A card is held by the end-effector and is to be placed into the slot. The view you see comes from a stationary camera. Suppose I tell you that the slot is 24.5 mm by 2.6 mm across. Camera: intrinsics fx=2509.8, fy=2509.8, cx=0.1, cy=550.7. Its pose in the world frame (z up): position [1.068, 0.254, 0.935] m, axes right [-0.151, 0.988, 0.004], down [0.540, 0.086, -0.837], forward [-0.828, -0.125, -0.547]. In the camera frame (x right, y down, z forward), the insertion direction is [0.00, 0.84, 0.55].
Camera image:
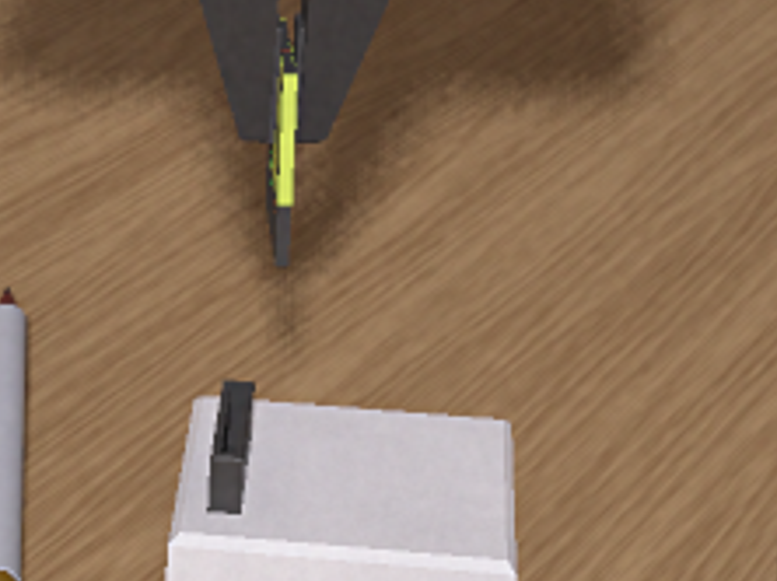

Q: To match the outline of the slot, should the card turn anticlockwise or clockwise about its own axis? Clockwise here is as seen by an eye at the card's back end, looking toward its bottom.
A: clockwise
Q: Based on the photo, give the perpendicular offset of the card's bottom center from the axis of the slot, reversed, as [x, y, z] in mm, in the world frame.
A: [-11.5, -5.6, 0.0]
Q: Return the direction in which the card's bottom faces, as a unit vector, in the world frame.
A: [0.01, 0.03, -1.00]
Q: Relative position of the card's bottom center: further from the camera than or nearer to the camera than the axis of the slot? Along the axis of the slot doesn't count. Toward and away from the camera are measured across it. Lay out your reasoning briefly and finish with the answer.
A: Bottom at [276, 235], slot at [233, 418]
Gap along the axis ≈ 41.3 mm
Pushed straight in, it lands at [261, 454]
Its miss has a component of 34.4 px nearer to the camera
Scale that way ≈ 2.93 px/mm
Offset = 34.4 / 2.93 = 11.7 mm
Answer: nearer
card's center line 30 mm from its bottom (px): [284, 58]
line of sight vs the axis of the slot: 60°
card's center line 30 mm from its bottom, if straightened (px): [289, 59]
